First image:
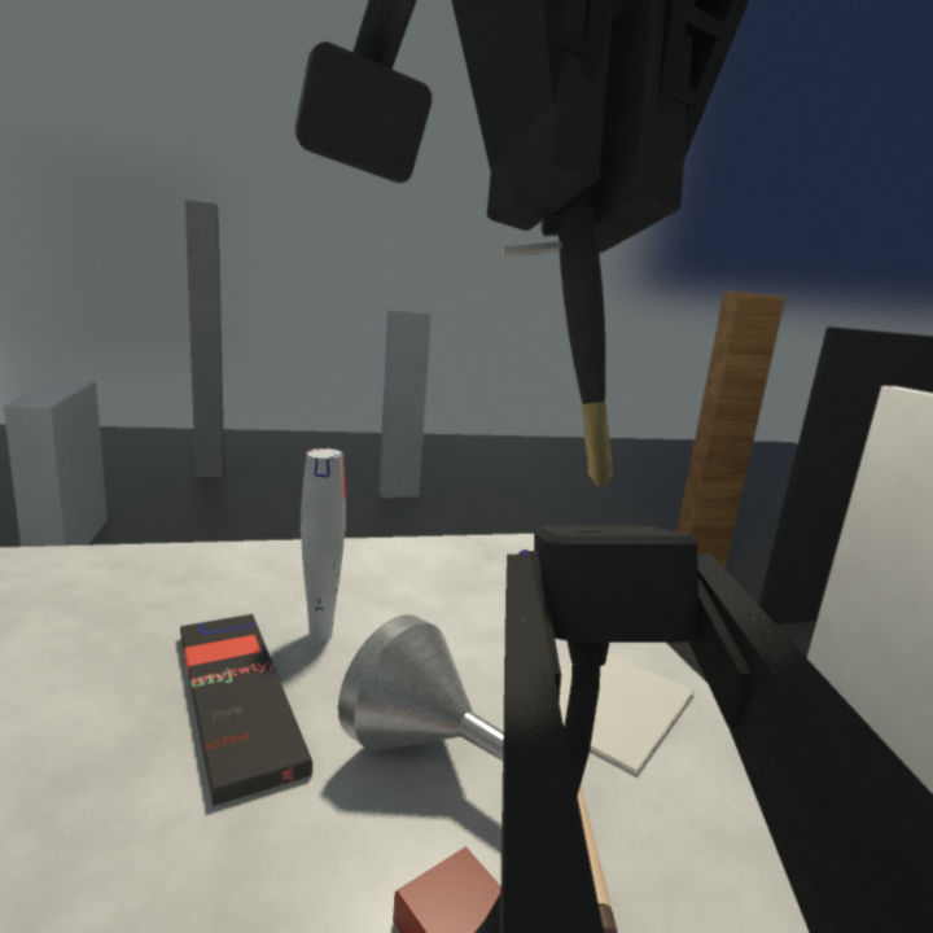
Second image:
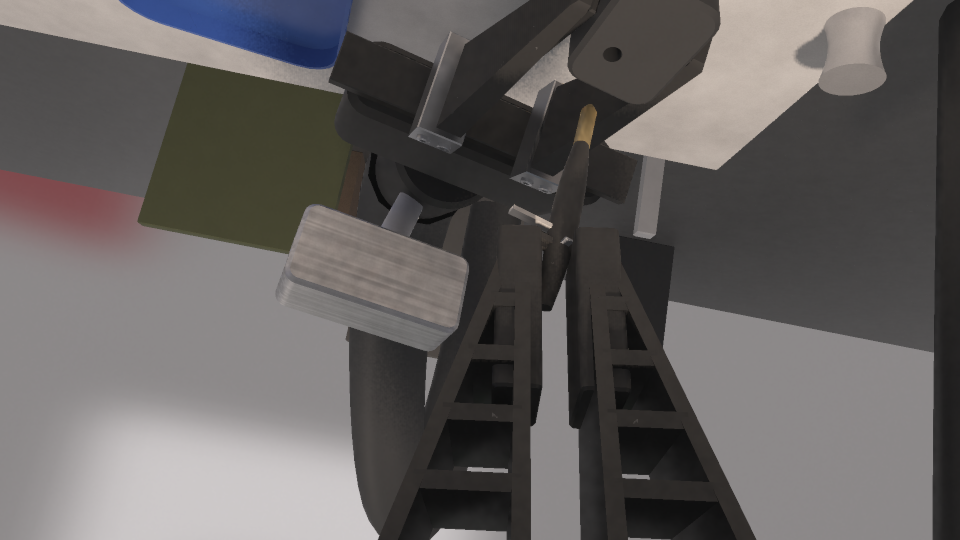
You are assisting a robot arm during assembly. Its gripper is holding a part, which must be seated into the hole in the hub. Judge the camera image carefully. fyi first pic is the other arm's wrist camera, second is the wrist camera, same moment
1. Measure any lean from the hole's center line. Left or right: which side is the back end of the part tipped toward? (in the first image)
Left
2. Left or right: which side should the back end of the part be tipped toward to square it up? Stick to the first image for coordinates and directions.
Right
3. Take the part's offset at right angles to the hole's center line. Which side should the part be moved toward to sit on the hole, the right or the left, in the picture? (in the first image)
left
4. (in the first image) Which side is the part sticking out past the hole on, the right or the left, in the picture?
right
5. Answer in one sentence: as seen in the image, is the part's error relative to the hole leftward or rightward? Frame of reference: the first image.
Its error is rightward.
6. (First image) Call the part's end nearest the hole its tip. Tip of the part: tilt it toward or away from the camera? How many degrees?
Toward, 3°
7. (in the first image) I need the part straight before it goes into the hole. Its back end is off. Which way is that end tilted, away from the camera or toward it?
Toward the camera.
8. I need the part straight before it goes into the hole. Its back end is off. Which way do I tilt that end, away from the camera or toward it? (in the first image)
Away from the camera.
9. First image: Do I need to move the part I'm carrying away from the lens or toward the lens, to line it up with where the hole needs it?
I need to move it away from the lens.
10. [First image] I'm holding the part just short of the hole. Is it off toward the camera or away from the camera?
It's off toward the camera.
